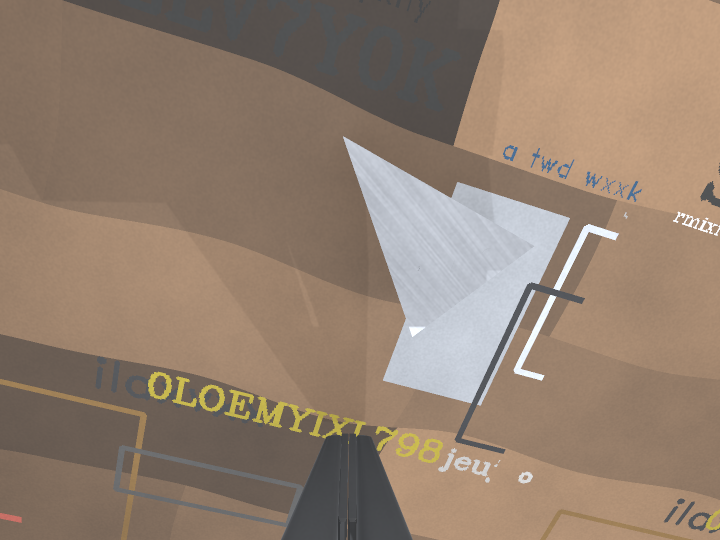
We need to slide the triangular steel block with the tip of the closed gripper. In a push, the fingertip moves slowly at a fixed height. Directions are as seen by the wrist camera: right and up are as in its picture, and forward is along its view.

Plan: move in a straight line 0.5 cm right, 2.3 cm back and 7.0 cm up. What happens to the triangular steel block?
It slides, and turns clockwise by about 15° (seen from above).

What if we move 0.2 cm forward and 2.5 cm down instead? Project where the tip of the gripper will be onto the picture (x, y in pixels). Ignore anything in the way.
(349, 527)
